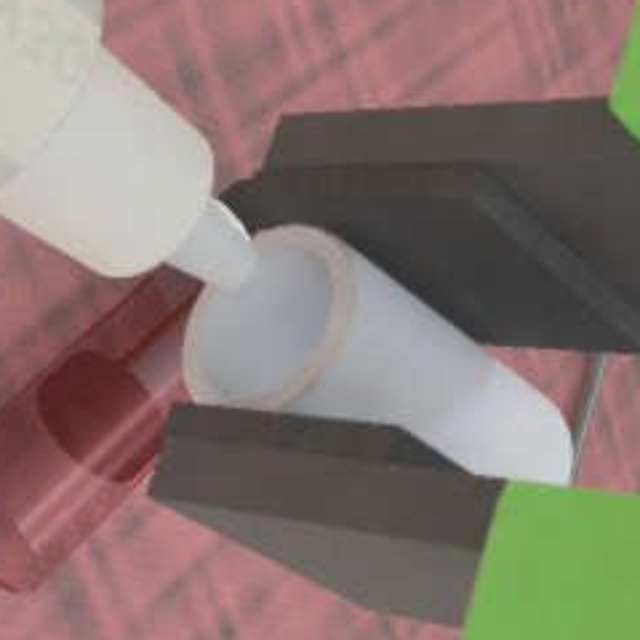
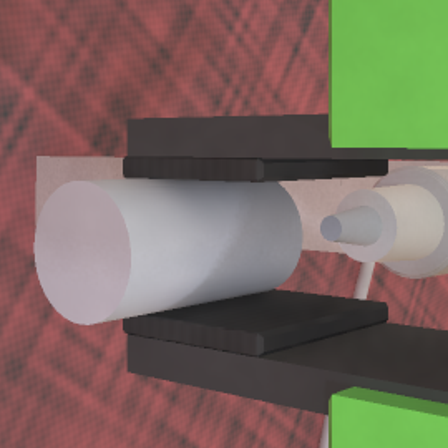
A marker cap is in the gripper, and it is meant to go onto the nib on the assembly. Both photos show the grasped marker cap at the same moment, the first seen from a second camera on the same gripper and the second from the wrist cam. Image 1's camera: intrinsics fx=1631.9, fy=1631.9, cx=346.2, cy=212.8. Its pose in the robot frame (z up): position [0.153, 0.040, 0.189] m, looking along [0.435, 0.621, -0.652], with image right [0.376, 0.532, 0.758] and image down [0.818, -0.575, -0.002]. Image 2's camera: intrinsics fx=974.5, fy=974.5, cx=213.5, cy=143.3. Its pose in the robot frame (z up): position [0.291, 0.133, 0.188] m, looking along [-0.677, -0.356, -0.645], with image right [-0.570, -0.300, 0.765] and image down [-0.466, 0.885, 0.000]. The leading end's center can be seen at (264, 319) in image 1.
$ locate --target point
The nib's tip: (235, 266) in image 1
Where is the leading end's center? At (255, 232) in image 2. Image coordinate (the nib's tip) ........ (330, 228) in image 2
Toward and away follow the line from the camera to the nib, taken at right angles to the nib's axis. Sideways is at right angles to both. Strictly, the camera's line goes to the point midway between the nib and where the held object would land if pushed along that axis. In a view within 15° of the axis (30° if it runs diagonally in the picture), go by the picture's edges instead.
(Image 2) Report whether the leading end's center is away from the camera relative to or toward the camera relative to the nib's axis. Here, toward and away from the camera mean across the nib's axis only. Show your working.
Image 2: leading end at (255, 232), nib at (330, 228)
Image 1: leading end at (264, 319), nib at (235, 266)
Let g be the gap along the axis, d the offset away from image 2's camera, and s the offset downward in image 2
s ≈ -0.2 mm
In image 2 it looks 9.1 mm out along the axis: 0.55 g + 0.83 d = 9.1
In image 1 it looks 3.6 mm out along the axis: 0.77 g - 0.61 d - 0.19 s = 3.6
Solving: g = 8.7 mm, d = 5.2 mm
Answer: Away
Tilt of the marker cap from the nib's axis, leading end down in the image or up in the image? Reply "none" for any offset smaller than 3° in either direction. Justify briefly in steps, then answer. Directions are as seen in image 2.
Leading end at (255, 232)
20 mm back along its center line: (139, 245)
If it were straight, that would be at (140, 241)
The difference has a component of 4.1 px down in the image
At about 9.49 px/mm, that's 4.1 / 9.49 = 0.4 mm
Its tail end leans asin(0.4 / 20) = 1° that way, so its leading end points up in the image
Answer: none
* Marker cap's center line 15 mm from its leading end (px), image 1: (392, 406)
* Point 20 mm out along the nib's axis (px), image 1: (419, 400)
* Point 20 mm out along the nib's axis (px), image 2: (229, 236)
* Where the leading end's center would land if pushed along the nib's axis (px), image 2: (297, 229)
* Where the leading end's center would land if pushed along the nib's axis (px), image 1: (178, 258)
